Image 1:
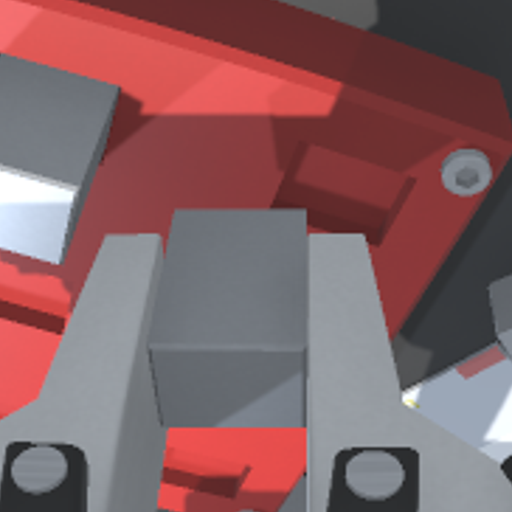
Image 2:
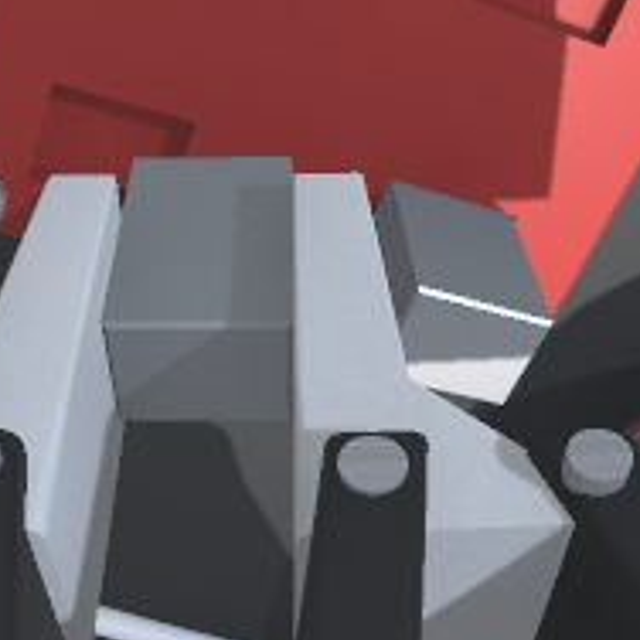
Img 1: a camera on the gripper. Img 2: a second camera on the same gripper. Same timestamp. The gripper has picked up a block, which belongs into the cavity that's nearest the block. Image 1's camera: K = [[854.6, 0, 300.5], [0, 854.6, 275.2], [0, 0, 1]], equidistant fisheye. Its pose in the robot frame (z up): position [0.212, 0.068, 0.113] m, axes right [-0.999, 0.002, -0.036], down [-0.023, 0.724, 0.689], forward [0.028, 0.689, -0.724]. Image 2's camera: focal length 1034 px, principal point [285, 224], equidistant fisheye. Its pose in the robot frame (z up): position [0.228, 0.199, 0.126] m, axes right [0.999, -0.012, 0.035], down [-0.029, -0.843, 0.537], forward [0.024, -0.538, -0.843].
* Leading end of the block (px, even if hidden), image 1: [242, 248]
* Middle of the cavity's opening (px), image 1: [341, 196]
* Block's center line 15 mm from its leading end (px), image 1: [235, 325]
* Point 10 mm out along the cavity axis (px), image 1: [341, 243]
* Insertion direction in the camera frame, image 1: [0.04, -0.69, 0.72]
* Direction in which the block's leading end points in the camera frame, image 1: [0.00, -0.62, 0.79]
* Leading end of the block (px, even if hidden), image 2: [215, 203]
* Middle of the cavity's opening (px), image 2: [109, 151]
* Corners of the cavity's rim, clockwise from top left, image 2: [52, 82], [196, 122], [164, 217], [27, 179]
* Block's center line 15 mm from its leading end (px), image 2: [207, 297]
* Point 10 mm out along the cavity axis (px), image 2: [99, 195]
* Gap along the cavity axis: 11.8 mm
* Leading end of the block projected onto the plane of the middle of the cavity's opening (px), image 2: [217, 151]
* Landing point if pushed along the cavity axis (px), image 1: [249, 192]
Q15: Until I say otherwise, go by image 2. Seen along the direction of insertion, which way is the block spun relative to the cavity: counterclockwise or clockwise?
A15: It's spun counterclockwise.
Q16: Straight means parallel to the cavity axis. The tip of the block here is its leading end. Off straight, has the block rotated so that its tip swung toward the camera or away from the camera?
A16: Toward the camera
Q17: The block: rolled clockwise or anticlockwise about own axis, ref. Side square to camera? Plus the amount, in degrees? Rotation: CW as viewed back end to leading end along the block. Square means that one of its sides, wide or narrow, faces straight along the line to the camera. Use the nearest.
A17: Anticlockwise, 7.0°
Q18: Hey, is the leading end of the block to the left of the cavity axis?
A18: No
